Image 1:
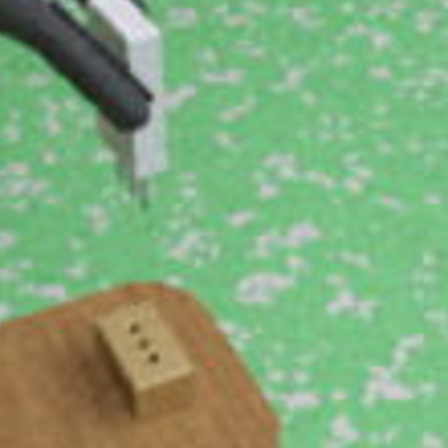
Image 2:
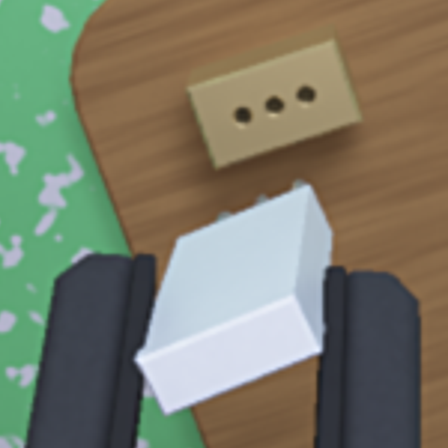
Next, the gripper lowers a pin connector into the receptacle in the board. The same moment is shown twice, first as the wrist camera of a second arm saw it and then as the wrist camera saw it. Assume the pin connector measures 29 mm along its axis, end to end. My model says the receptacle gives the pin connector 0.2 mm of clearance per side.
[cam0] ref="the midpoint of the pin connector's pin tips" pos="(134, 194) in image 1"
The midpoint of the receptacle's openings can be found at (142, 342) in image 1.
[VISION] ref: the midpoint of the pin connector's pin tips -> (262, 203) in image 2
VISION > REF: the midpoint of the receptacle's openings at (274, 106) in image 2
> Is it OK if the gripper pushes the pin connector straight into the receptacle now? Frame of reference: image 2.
No. Twist the pin connector 5 degrees clockwise, as seen from its back end. Then push it straight in.
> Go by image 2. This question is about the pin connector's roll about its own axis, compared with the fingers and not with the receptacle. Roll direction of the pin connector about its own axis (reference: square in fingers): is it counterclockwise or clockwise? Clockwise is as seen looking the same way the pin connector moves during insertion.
Counterclockwise
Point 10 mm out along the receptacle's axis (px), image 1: (140, 295)
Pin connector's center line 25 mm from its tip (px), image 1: (124, 42)
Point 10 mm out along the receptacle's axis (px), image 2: (270, 134)
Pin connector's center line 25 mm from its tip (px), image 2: (234, 330)
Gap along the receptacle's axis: 29.6 mm
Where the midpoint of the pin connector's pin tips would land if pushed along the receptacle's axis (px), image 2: (275, 107)
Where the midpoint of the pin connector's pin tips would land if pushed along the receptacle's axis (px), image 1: (142, 343)
